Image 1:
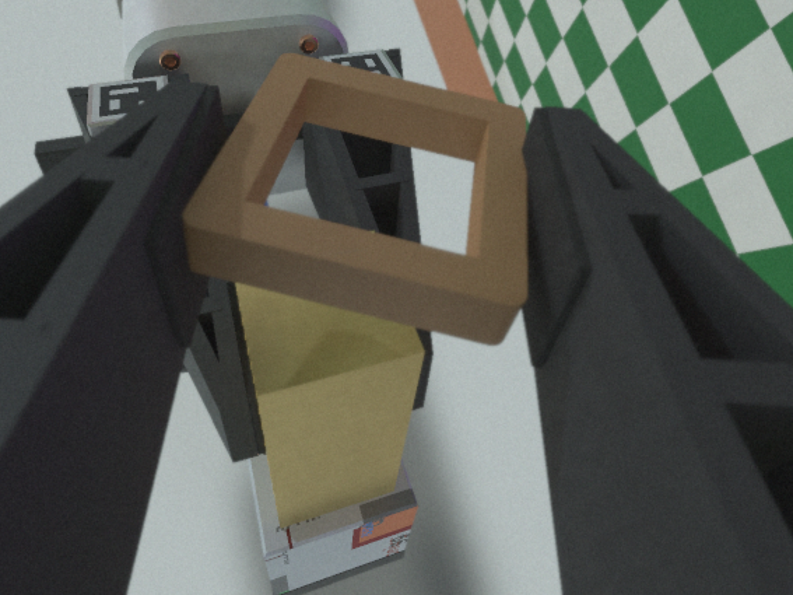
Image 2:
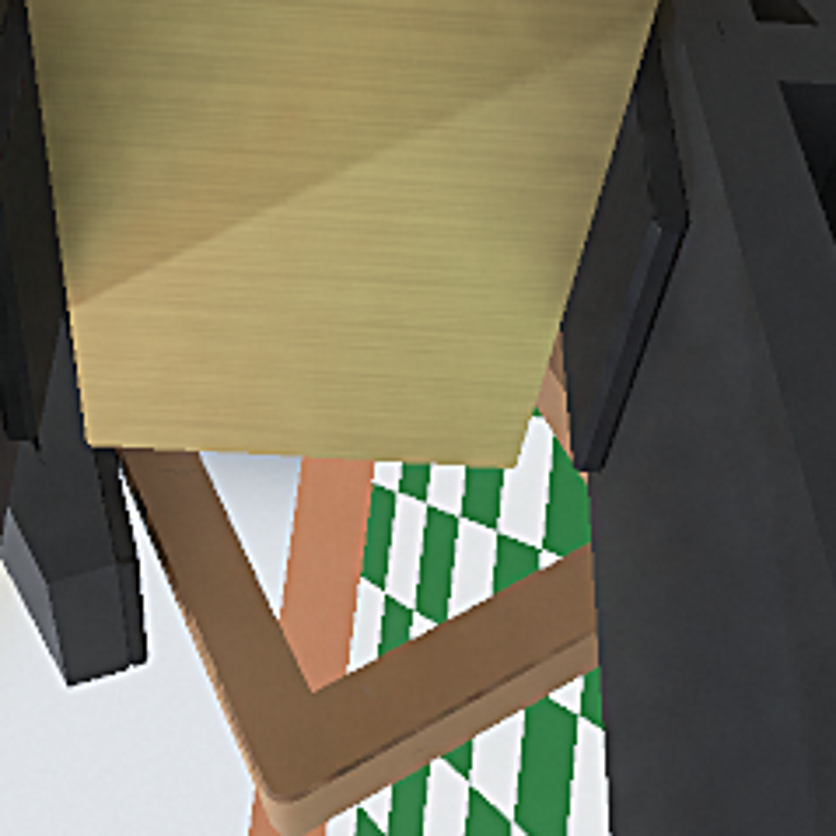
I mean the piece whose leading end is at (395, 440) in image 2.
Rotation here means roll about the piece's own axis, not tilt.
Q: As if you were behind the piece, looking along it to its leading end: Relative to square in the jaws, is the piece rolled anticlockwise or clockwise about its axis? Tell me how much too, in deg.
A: Clockwise, 8.9°
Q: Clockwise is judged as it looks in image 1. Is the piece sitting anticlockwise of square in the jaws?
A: No
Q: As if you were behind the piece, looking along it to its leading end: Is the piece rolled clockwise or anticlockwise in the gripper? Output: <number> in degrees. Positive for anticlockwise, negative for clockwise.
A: -8.9
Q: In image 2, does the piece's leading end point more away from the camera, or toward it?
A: Toward
